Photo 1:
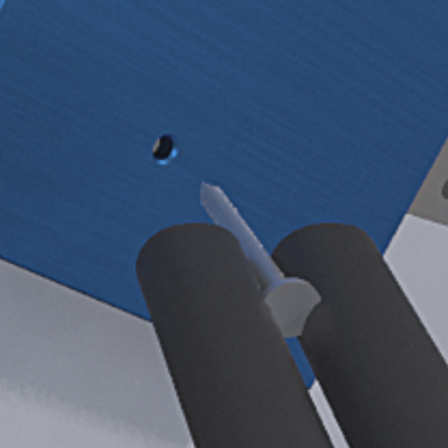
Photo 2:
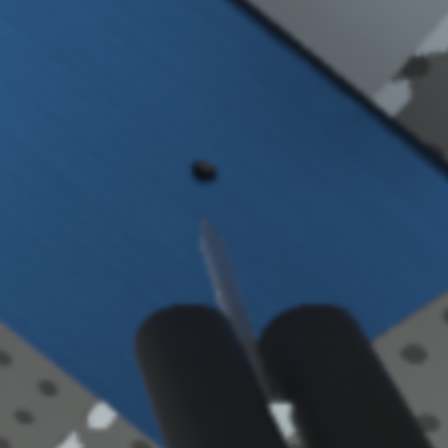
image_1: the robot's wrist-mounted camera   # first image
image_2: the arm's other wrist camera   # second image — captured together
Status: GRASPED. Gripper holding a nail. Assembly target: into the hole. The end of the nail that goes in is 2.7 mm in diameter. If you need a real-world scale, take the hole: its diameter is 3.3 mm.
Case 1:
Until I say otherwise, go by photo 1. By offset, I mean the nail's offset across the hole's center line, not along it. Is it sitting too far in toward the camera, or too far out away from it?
Too far in toward the camera
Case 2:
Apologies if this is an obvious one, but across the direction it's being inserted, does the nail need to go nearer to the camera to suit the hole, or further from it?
further
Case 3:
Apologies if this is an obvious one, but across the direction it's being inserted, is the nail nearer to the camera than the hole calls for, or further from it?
nearer
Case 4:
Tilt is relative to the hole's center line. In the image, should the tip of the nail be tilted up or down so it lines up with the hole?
down
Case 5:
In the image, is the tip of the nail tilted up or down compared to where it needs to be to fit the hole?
up
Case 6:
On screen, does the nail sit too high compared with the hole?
No
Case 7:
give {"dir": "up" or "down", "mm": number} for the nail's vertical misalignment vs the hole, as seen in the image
{"dir": "down", "mm": 2}
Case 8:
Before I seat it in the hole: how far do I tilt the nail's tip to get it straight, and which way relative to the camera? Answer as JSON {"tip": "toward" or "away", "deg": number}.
{"tip": "toward", "deg": 23}
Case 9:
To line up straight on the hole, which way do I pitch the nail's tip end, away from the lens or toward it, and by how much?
Toward the lens, 23°
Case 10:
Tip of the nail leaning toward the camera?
No
